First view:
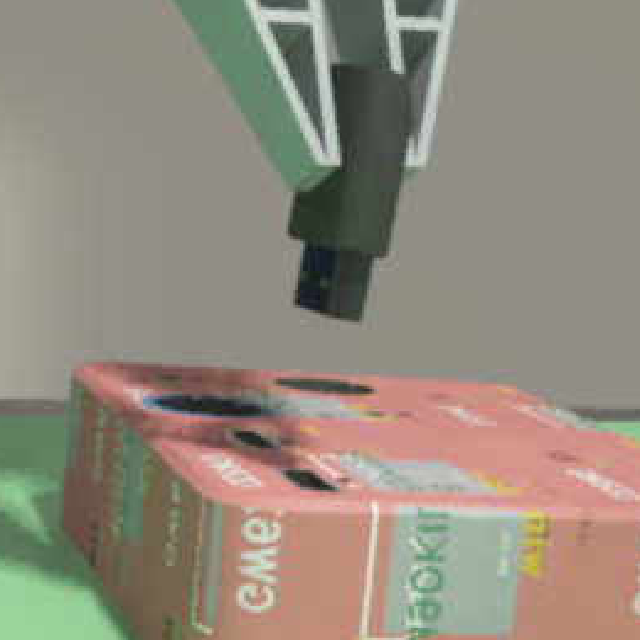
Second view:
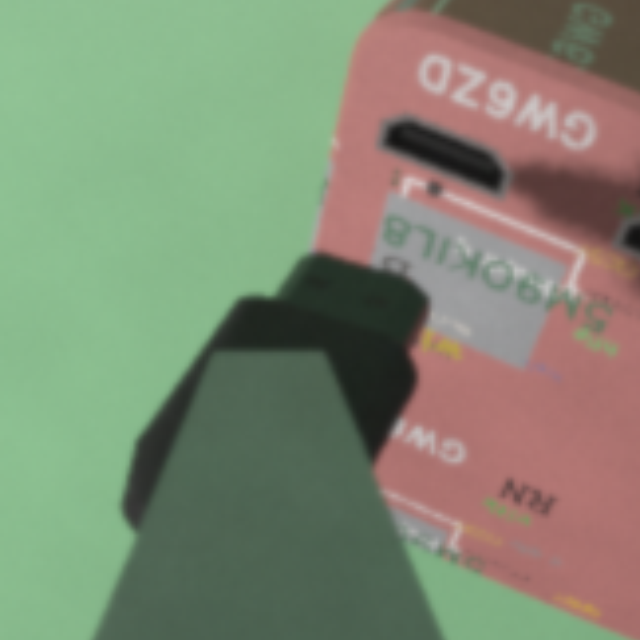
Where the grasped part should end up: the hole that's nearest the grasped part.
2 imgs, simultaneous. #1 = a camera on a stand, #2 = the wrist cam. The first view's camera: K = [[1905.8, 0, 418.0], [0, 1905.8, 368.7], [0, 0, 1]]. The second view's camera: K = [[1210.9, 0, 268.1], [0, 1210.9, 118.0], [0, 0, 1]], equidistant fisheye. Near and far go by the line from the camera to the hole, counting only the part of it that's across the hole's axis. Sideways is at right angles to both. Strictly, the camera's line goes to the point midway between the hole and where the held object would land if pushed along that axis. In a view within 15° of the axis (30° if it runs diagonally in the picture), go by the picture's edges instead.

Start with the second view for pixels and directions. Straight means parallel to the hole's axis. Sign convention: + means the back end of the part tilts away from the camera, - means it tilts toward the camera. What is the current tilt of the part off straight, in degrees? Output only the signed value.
+5
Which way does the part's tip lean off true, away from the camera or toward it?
Toward
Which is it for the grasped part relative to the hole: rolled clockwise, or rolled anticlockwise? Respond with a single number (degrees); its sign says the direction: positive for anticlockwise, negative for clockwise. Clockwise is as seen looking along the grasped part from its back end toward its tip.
10
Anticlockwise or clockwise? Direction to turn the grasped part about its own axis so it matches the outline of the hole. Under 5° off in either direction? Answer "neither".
Clockwise
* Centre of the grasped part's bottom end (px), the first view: (323, 313)
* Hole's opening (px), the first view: (307, 480)
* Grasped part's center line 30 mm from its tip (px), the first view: (364, 93)
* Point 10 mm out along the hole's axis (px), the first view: (314, 408)
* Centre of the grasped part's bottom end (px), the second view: (365, 278)
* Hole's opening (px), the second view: (445, 152)
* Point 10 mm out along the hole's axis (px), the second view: (413, 203)
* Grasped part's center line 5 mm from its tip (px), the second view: (344, 313)
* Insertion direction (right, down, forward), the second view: [0.44, -0.51, 0.74]
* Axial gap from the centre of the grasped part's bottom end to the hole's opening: 23.2 mm
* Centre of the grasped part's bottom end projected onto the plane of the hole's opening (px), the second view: (445, 152)
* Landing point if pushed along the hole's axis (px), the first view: (306, 480)
